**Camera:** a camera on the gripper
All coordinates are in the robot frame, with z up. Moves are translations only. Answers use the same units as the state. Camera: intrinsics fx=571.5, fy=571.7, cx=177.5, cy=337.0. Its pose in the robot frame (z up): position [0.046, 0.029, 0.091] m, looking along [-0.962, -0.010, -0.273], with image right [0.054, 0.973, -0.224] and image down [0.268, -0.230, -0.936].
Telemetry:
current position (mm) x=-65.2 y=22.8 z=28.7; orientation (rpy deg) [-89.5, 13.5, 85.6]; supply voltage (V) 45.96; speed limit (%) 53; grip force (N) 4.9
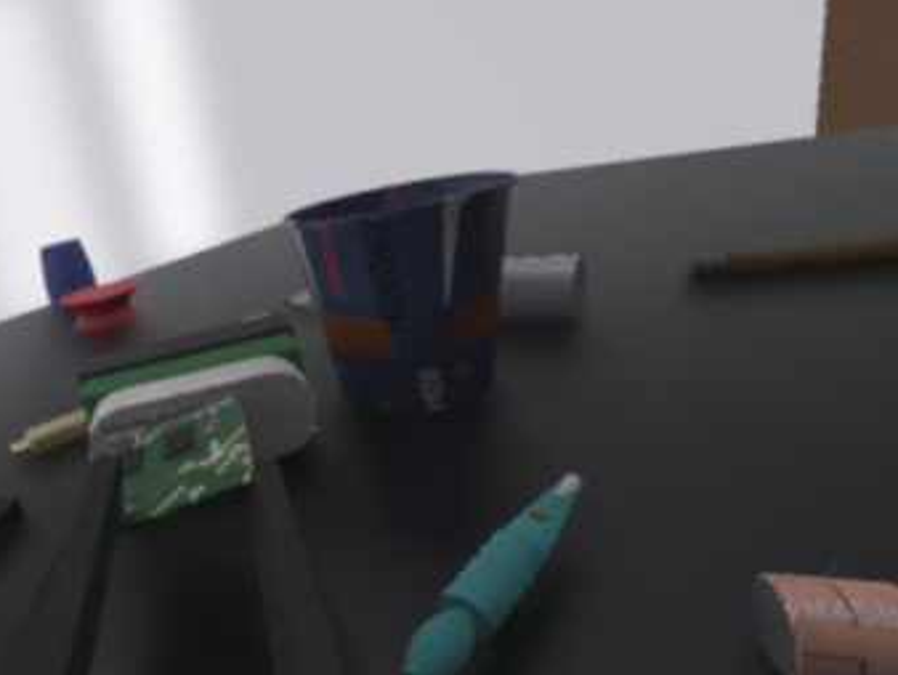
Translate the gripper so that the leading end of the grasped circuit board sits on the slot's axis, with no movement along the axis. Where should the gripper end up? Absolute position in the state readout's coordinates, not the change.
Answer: x=-65.2 y=22.6 z=27.6
